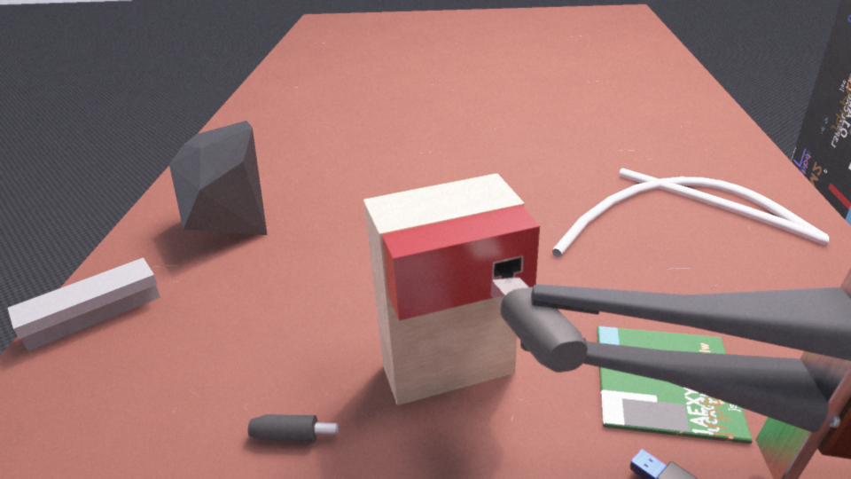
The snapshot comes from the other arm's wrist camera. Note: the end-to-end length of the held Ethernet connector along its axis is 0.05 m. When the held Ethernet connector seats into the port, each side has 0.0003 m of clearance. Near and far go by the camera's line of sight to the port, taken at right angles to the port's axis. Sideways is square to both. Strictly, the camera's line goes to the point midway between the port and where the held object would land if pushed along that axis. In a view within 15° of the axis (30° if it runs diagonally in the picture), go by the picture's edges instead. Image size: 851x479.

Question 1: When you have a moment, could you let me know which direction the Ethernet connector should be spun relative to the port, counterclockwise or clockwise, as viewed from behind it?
Counterclockwise
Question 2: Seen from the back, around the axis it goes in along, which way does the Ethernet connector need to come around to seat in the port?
Counterclockwise
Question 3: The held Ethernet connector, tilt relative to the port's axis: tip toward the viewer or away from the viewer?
Away
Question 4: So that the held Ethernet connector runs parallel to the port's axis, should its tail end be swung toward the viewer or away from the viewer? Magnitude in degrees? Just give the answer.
8° away
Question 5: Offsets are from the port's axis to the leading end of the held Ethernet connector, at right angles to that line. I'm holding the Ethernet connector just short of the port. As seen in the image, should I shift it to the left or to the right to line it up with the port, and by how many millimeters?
To the right, 5.4 mm
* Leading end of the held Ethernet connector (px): (504, 286)
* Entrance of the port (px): (507, 267)
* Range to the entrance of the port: 25.3 cm
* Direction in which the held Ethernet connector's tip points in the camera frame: [-0.29, -0.39, 0.87]
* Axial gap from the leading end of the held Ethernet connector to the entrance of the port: 8.6 mm
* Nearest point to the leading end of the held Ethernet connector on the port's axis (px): (516, 279)
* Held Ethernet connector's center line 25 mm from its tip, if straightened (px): (532, 326)
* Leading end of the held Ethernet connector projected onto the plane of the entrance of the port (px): (496, 273)
